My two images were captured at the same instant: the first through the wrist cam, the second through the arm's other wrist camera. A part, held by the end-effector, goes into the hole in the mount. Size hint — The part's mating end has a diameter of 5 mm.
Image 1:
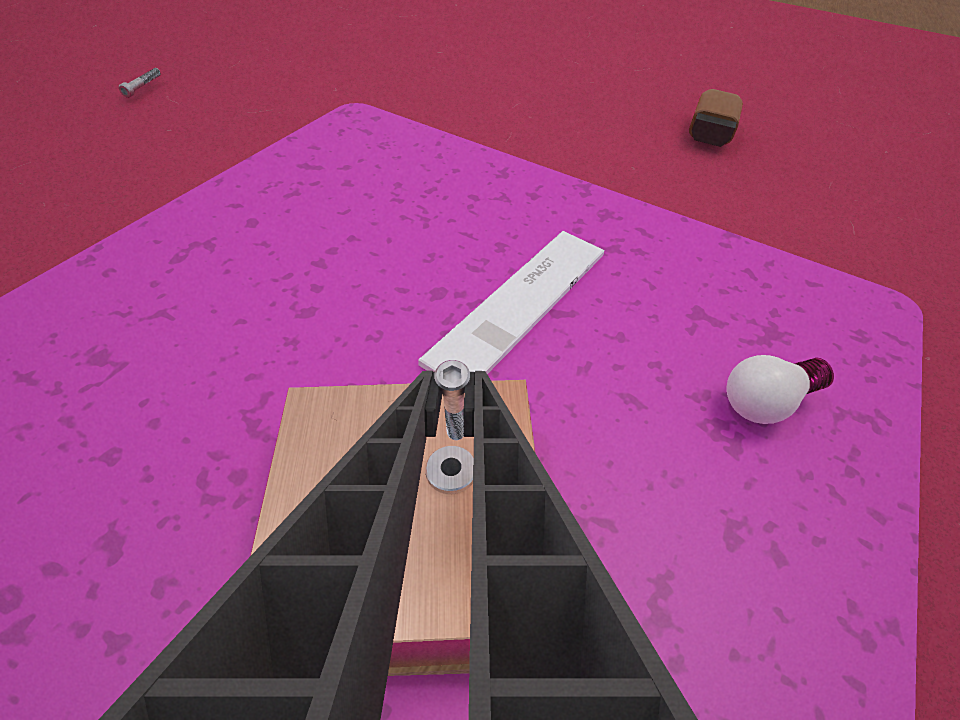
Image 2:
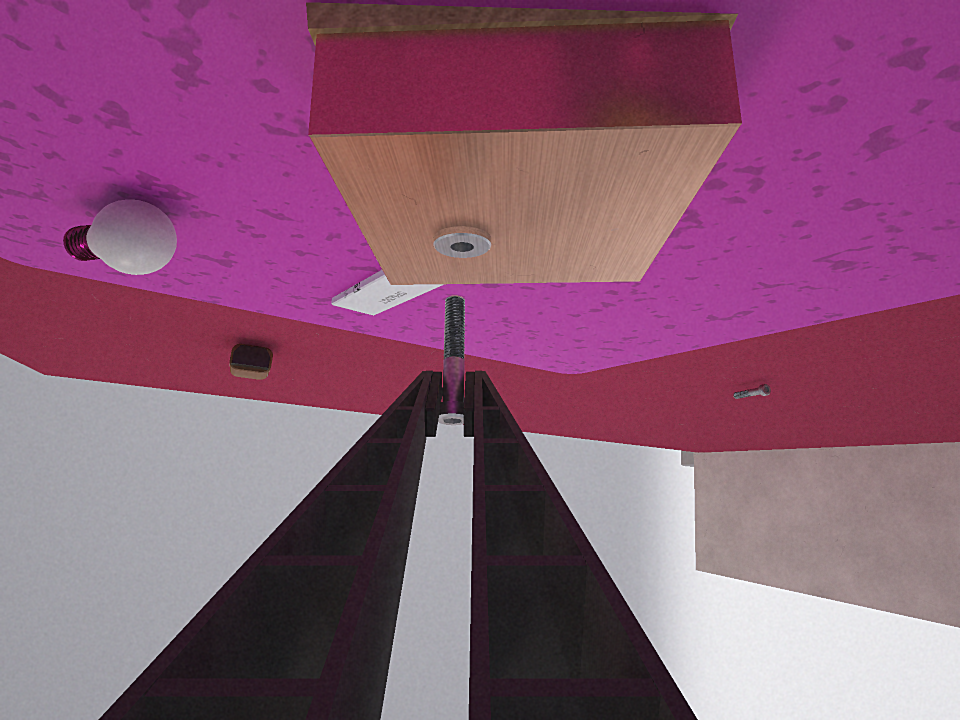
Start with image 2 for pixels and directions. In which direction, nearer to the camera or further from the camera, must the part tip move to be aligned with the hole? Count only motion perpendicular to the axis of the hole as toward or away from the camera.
Nearer

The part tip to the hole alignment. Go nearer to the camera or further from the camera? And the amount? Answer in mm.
Nearer, 3 mm

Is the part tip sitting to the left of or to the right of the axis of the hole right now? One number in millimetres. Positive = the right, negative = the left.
-2

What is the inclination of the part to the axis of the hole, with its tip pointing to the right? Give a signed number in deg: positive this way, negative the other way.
0.4

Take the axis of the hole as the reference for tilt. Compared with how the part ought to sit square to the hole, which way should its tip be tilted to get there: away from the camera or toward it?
Toward it

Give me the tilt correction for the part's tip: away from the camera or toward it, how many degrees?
Toward the camera, 9.8°
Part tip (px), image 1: (456, 432)
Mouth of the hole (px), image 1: (451, 466)
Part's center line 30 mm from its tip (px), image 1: (452, 374)
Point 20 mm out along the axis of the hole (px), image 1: (448, 424)
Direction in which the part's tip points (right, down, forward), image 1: [0.00, 0.54, 0.84]
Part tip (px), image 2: (455, 300)
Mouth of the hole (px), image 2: (462, 247)
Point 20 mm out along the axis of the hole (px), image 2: (461, 325)
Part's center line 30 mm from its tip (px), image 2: (452, 419)
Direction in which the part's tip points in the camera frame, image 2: [0.00, -0.91, 0.41]
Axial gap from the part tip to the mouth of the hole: 13 mm
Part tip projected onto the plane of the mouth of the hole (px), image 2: (455, 251)
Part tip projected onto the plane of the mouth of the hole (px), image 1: (457, 457)
